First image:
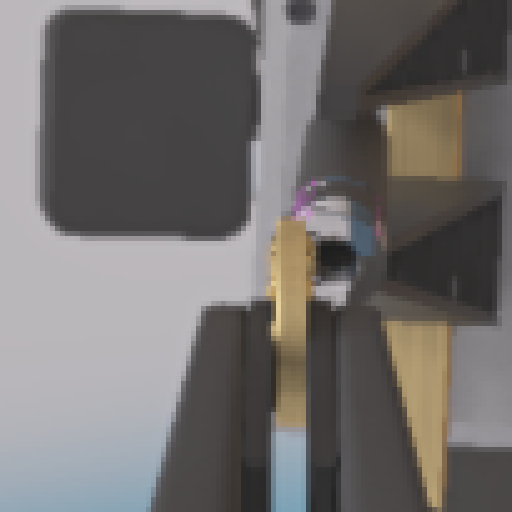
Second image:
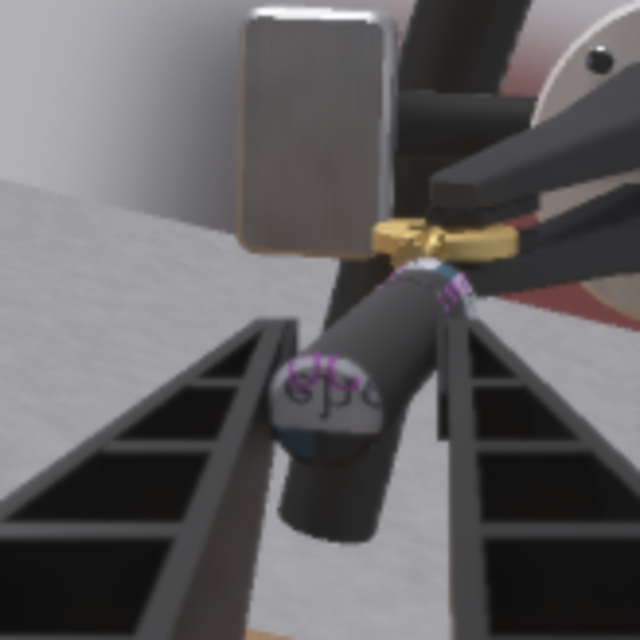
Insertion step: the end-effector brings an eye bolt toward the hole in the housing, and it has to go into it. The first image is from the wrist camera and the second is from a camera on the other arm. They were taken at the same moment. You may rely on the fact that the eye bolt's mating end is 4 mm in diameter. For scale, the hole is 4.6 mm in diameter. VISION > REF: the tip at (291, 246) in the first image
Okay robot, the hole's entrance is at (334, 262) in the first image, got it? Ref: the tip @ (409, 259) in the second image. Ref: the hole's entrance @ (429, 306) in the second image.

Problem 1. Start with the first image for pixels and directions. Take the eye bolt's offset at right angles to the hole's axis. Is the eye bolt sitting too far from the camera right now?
No

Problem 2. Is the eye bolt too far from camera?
No

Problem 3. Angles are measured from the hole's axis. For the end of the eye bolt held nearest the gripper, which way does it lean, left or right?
right

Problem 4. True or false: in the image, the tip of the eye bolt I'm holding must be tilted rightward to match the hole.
True
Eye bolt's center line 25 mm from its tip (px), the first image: (290, 353)
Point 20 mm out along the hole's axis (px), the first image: (326, 344)
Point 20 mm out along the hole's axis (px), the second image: (466, 268)
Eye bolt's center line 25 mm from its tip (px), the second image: (456, 232)
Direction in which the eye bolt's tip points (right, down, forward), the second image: [-0.20, 0.18, -0.96]
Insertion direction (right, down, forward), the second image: [-0.20, 0.24, -0.95]
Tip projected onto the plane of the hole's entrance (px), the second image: (400, 268)
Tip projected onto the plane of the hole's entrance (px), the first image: (293, 230)
